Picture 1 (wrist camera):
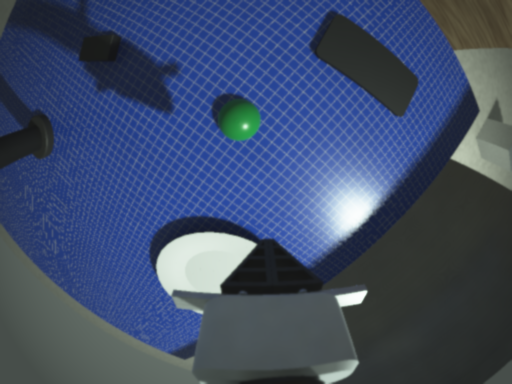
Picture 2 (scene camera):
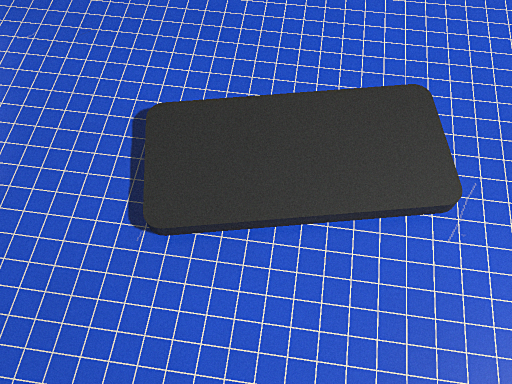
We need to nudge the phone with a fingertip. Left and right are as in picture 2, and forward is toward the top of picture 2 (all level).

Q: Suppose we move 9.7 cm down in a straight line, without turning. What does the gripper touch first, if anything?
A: Nothing
